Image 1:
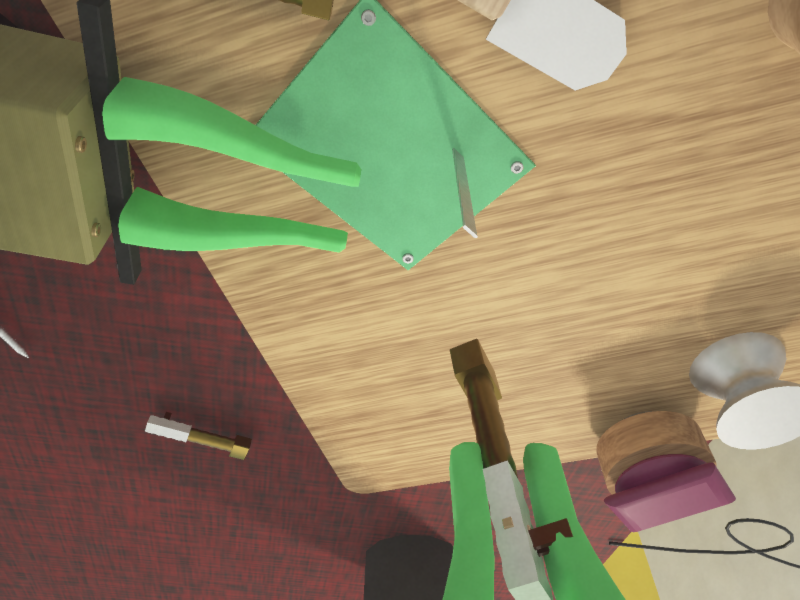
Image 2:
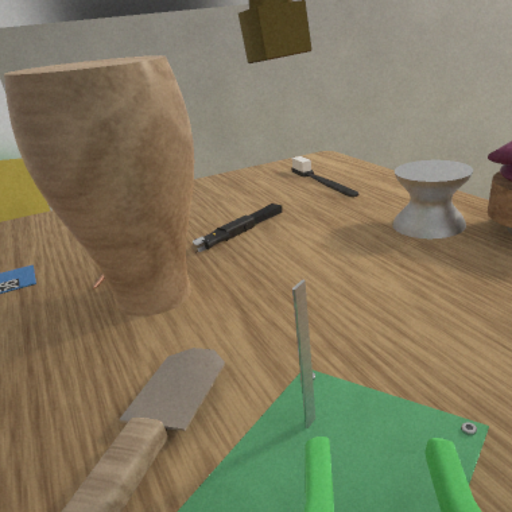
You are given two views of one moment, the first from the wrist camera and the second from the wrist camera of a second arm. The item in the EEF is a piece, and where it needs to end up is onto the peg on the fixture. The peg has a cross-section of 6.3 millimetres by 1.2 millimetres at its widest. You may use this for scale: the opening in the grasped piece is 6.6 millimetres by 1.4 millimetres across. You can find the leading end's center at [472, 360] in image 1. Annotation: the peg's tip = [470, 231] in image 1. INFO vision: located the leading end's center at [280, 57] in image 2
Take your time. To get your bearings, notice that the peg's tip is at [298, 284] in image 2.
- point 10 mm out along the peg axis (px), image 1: [473, 249]
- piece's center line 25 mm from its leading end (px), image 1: [492, 440]
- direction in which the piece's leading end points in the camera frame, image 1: [-0.06, -0.58, 0.81]
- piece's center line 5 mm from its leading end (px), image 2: [275, 30]
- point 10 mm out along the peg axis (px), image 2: [296, 253]
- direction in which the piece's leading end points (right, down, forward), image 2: [0.17, 0.85, 0.50]
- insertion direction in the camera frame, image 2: [0.08, 0.83, 0.55]
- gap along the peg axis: 0.0578 m
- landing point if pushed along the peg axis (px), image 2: [300, 292]
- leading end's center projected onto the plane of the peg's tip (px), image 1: [456, 230]
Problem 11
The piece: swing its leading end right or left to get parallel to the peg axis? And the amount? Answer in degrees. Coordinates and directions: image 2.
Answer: 5.2° left
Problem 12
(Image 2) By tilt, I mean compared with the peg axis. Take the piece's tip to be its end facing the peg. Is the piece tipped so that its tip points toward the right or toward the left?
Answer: Its tip points toward the right.
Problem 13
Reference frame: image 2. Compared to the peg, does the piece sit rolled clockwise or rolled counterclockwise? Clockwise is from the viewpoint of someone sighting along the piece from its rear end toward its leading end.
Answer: clockwise
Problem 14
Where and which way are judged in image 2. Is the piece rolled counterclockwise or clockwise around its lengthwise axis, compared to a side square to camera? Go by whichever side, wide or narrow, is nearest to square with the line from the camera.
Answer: counterclockwise
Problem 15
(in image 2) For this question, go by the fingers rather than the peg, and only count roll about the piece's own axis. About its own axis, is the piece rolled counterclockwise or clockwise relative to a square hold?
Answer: counterclockwise
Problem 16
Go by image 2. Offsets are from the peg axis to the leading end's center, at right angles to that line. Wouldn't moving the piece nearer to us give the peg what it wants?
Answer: No
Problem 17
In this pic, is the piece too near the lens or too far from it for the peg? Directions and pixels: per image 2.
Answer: Too near
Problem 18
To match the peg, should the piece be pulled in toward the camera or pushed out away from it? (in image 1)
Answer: Pushed out
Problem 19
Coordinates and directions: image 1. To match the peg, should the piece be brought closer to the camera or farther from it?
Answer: Farther
